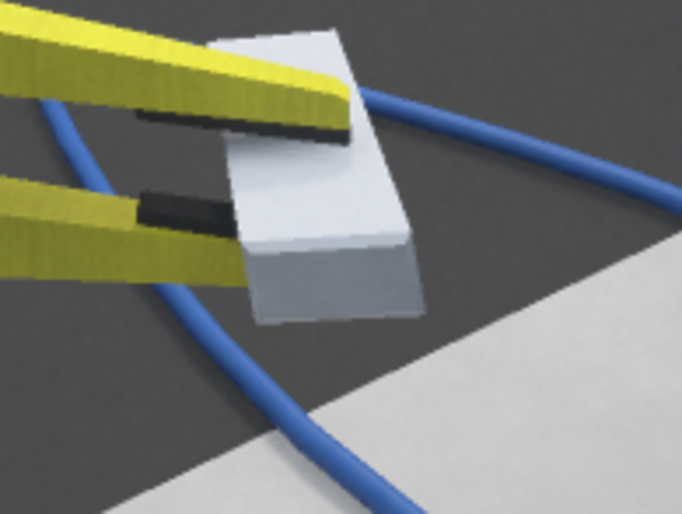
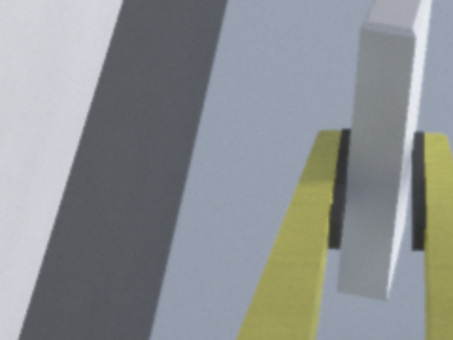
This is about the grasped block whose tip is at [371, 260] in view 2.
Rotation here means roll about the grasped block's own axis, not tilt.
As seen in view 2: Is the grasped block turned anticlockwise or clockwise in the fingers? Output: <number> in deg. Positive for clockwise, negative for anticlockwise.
10
